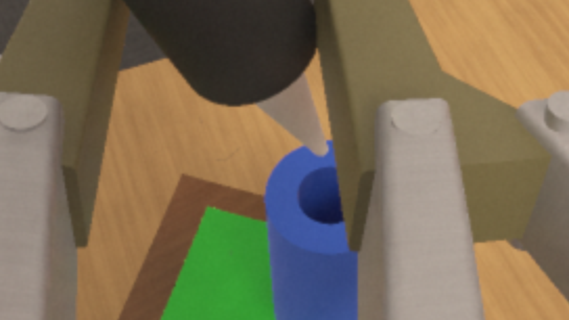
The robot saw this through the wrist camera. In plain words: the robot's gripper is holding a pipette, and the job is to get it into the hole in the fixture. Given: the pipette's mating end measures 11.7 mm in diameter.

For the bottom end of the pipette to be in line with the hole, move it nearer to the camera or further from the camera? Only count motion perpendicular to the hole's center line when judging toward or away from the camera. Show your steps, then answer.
Bottom at (321, 150), hole at (330, 195)
Gap along the axis ≈ 19.9 mm
Pushed straight in, it lands at (319, 199)
Its miss has a component of 5.2 px nearer to the camera
Scale that way ≈ 4.69 px/mm
Offset = 5.2 / 4.69 = 1.1 mm
So: Further
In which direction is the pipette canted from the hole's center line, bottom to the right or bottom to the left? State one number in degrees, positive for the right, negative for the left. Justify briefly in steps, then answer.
Bottom at (321, 150)
30 mm back along its center line: (257, 54)
If it were straight, that would be at (325, 46)
The difference has a component of 67.7 px to the left
At about 7.26 px/mm, that's 67.7 / 7.26 = 9.3 mm
Its tail end leans asin(9.3 / 30) = 18° that way, so its bottom points to the right
So: 18
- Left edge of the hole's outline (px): (297, 193)
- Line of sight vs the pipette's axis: 32°
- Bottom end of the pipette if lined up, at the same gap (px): (333, 144)
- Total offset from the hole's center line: 2.3 mm
